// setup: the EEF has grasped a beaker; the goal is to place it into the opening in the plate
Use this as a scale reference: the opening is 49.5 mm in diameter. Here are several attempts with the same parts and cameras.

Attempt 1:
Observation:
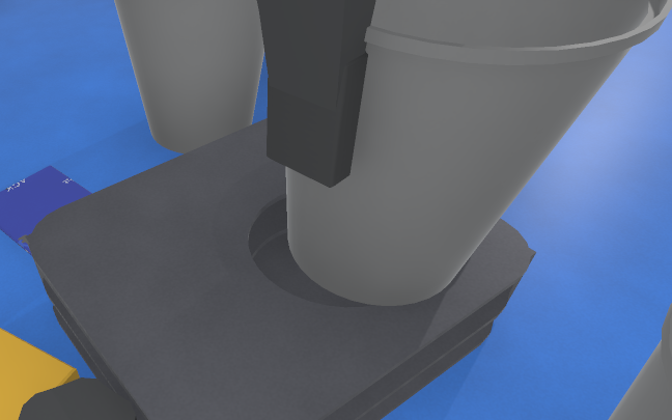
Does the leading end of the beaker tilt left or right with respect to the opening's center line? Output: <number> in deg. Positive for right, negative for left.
-2

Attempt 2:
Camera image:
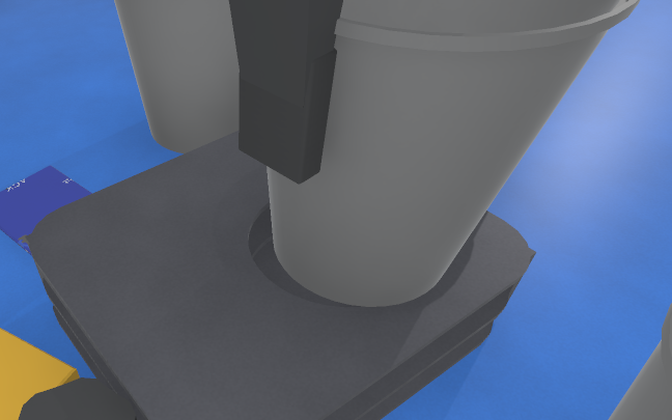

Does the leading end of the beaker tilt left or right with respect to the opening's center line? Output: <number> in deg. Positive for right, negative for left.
-1

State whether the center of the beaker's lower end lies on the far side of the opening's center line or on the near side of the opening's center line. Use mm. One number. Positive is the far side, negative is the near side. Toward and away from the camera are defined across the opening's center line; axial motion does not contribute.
-2.6

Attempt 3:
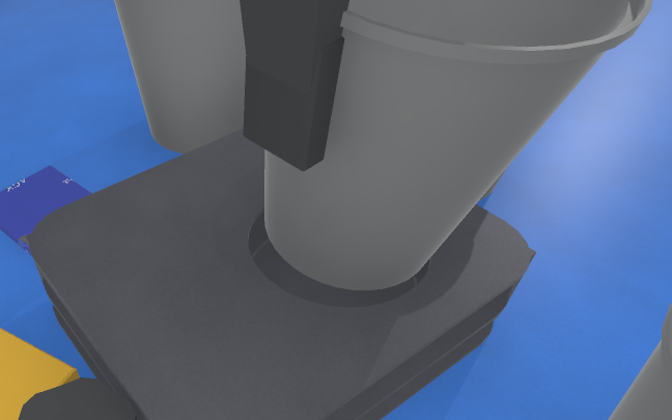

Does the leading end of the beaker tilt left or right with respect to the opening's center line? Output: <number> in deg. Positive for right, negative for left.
-6

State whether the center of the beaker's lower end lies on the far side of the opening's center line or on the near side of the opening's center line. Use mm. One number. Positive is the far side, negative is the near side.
2.5

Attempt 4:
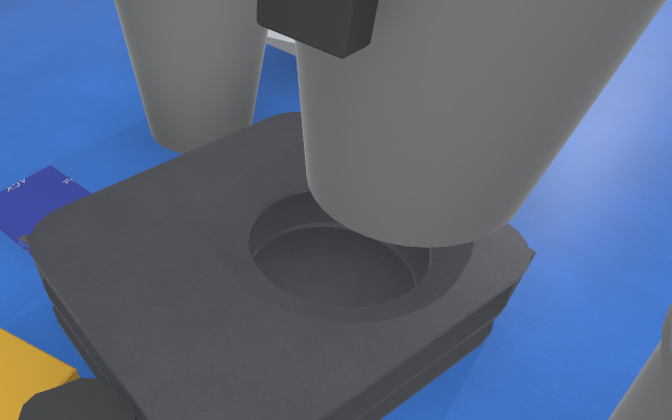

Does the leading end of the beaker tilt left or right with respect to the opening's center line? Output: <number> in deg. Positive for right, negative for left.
2

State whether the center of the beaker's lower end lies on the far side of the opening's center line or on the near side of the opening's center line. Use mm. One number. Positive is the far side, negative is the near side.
-7.9

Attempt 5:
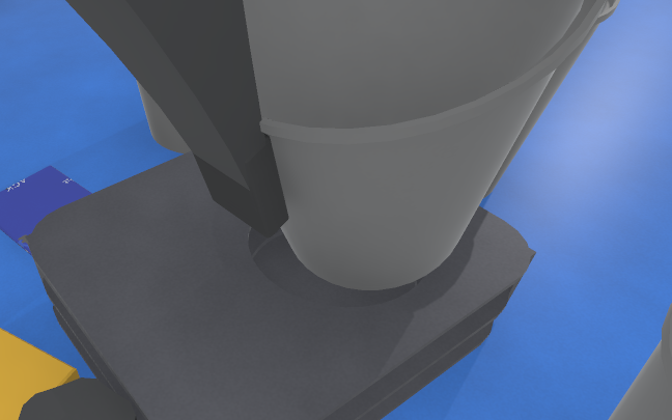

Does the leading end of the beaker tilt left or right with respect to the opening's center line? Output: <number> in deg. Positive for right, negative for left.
8

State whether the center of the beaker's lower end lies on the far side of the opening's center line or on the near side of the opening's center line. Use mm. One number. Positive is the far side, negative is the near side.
3.1

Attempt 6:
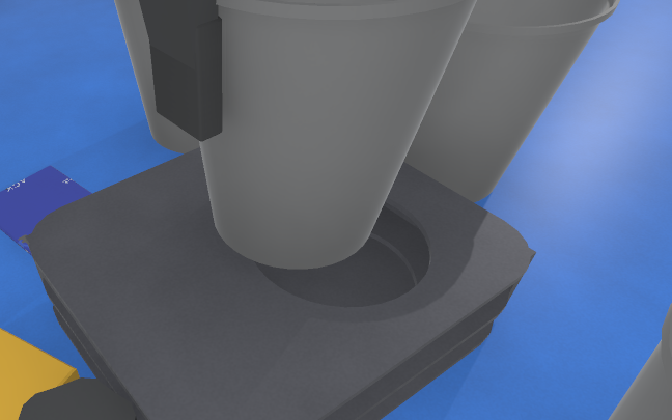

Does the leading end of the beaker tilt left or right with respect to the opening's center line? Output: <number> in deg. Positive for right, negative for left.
-1

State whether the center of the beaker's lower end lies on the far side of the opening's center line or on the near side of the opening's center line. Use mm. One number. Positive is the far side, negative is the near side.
7.9

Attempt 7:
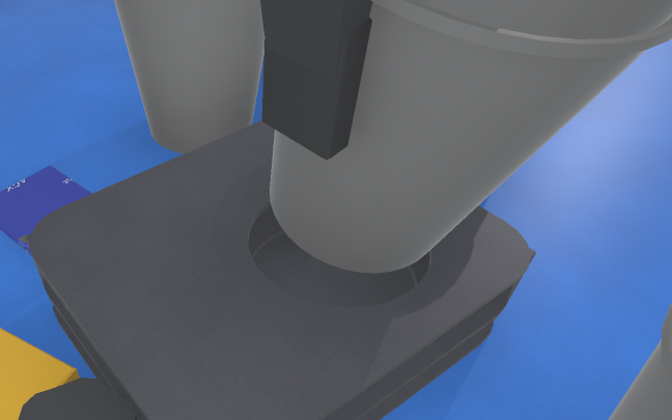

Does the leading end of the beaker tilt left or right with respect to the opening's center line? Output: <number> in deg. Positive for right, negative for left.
-10

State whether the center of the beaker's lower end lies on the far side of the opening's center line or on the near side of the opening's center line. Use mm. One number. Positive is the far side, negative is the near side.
3.3

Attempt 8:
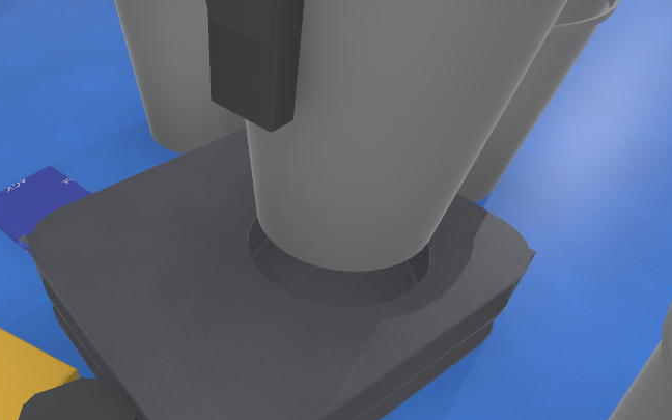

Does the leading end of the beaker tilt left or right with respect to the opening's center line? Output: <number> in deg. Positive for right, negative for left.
0

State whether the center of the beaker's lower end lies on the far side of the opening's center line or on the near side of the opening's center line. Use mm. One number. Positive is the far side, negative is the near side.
0.0
